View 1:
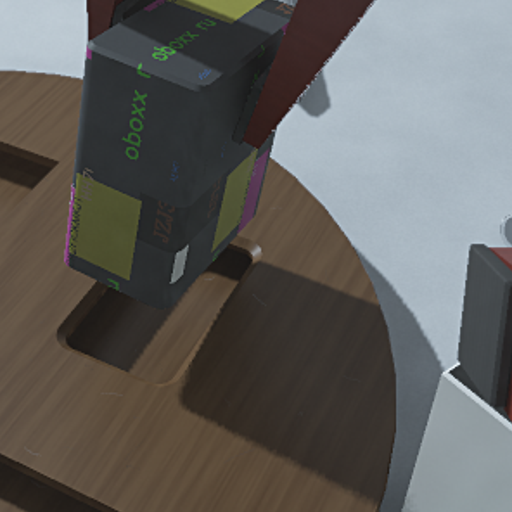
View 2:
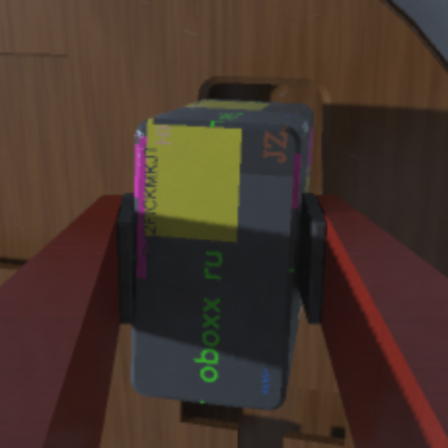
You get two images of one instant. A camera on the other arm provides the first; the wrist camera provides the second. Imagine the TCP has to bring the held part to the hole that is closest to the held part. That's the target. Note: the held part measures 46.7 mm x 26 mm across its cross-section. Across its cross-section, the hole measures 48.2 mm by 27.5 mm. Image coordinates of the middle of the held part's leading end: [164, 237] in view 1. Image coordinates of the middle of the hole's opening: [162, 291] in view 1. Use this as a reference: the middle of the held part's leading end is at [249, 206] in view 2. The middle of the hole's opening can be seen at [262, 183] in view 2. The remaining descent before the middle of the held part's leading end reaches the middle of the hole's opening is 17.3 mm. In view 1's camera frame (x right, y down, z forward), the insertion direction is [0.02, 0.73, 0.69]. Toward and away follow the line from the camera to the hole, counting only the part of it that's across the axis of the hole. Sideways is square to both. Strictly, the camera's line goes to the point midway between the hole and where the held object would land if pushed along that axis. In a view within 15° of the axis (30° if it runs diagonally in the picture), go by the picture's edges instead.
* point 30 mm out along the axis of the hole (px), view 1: [161, 195]
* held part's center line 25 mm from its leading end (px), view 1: [181, 143]
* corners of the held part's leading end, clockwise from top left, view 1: [64, 264], [166, 175], [254, 213], [162, 312]
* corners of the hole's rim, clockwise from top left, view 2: [205, 83], [322, 87], [316, 279], [208, 268]
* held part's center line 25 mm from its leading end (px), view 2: [234, 231]
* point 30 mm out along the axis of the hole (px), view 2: [235, 229]
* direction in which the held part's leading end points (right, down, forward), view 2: [0.18, -0.18, 0.97]
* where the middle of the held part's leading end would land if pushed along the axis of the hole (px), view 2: [263, 182]
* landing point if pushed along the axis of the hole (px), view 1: [165, 291]
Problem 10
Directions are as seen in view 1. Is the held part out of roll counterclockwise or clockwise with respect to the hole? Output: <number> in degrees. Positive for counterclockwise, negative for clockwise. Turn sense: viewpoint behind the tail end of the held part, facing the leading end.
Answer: -1
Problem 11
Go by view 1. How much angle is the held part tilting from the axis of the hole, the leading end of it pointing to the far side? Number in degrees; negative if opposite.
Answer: -6
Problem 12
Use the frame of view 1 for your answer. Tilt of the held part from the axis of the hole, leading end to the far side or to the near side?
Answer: near side
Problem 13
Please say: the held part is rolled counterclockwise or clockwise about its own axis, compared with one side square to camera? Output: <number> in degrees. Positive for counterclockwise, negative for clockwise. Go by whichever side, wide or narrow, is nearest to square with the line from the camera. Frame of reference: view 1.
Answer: -23
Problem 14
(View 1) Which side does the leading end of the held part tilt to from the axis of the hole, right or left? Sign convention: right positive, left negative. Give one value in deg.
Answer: -9
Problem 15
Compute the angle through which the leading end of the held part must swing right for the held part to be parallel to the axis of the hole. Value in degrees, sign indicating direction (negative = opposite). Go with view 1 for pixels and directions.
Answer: +9
